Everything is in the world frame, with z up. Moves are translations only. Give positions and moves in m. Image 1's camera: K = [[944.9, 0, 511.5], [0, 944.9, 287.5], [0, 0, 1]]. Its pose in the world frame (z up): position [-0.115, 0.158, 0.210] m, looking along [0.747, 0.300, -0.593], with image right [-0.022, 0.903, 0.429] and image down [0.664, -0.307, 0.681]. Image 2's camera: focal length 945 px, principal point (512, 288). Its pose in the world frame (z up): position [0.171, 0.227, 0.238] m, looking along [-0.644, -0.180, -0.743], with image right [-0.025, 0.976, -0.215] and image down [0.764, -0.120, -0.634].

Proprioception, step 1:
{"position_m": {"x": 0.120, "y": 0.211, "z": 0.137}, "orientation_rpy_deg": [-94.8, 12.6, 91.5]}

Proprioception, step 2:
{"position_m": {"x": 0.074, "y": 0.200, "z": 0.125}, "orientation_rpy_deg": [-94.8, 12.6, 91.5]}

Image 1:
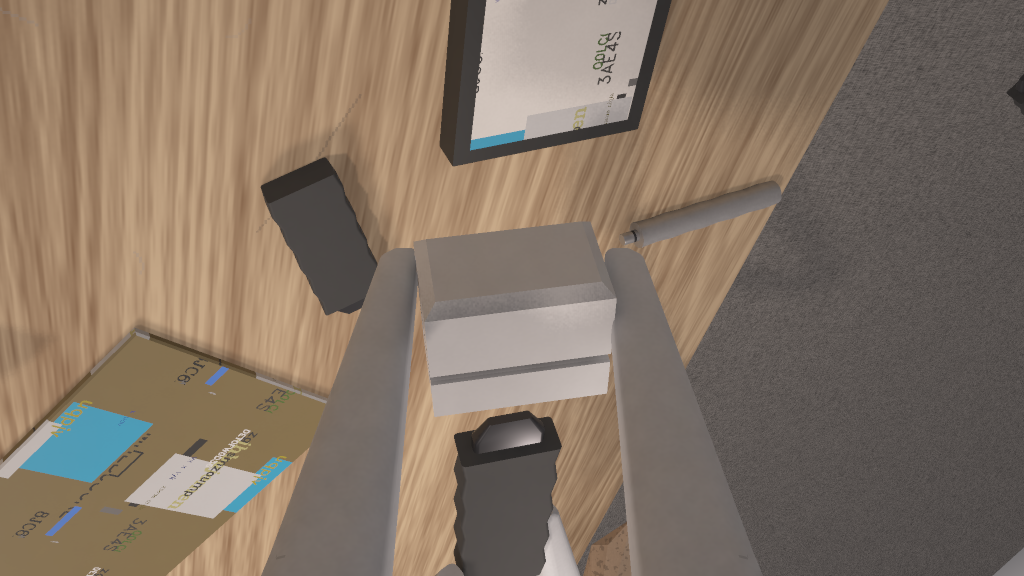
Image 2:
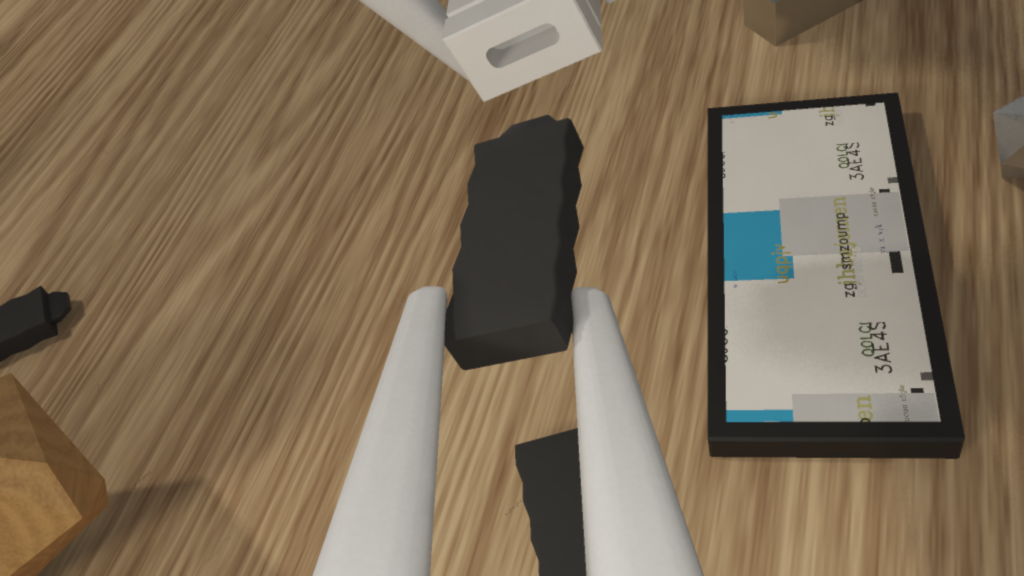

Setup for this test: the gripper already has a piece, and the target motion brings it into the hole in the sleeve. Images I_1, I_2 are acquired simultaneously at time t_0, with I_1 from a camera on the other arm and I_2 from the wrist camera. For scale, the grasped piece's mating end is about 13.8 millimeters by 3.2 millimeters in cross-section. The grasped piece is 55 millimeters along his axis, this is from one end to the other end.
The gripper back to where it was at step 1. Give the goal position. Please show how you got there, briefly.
Now at {"x": 0.074, "y": 0.200, "z": 0.125}
Move by {"x": 0.046, "y": 0.011, "z": 0.012}
x: 0.074 + 0.046 = 0.120
y: 0.200 + 0.011 = 0.211
z: 0.125 + 0.012 = 0.137
Answer: {"x": 0.120, "y": 0.211, "z": 0.137}
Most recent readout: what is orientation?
[-94.8, 12.6, 91.5]
